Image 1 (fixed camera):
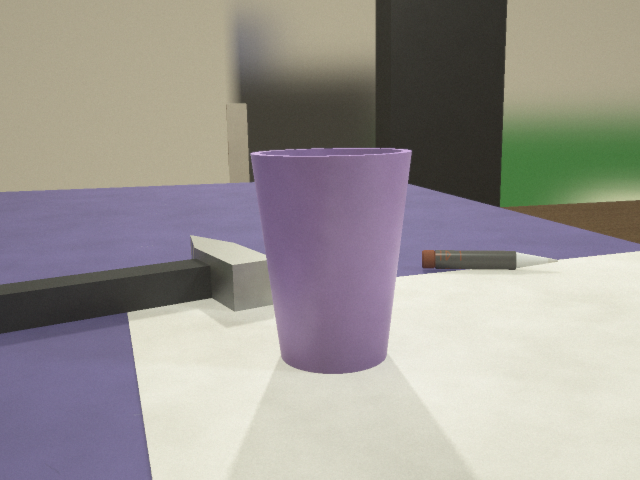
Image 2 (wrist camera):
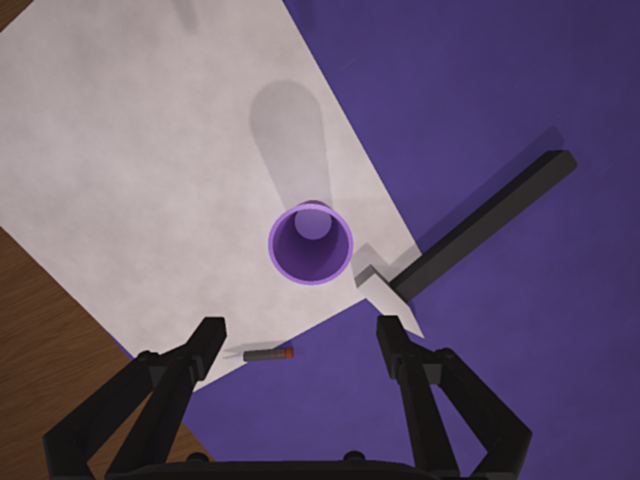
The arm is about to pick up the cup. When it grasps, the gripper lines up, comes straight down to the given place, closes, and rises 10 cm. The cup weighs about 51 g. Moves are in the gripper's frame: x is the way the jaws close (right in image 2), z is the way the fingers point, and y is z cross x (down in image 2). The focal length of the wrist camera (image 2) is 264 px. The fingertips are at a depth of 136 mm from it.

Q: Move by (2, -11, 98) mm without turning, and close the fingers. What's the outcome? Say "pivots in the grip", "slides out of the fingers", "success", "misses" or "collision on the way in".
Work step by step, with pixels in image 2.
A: Open fingertips: (265, 246) and (355, 245)
Their height above the table: 65 mm
Way in: clear.
The fingers overlap it by 22 mm from their tips.
Width at the pads: 64 mm
Once gripped, the pads press on it about 10° from head-on.
Weight: about 51 g
Center of mass: (312, 231), 7 mm horizontally from the middle of where it's gripped
The pads can hold that.
Answer: success
